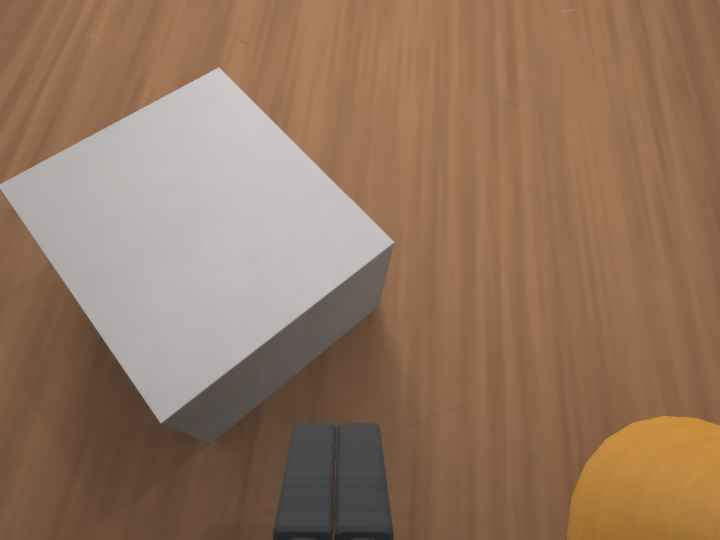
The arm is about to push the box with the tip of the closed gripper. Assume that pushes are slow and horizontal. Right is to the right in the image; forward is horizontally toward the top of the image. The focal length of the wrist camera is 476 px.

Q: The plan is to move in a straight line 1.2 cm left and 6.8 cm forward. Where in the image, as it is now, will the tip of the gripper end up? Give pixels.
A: (294, 193)

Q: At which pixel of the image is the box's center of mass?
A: (215, 253)

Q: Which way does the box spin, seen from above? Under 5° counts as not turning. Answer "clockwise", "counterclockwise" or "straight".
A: counterclockwise

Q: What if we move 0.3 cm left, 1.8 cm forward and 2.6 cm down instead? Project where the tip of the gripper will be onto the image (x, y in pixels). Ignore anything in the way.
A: (325, 406)

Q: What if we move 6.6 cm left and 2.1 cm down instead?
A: (52, 481)

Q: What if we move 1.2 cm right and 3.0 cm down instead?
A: (383, 482)
